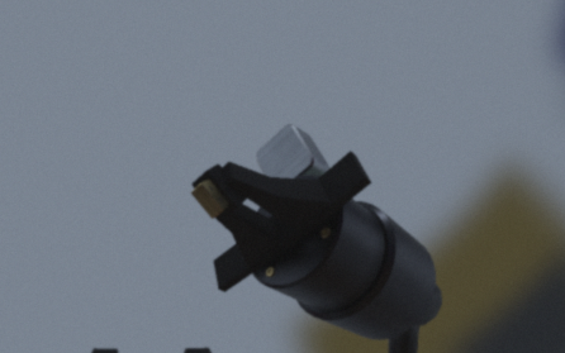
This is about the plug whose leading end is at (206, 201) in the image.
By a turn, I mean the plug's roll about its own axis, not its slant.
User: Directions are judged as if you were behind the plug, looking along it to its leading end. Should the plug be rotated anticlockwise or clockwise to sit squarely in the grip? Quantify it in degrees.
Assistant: 0 deg

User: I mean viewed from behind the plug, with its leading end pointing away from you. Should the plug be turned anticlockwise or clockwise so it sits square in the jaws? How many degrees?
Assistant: 0 deg
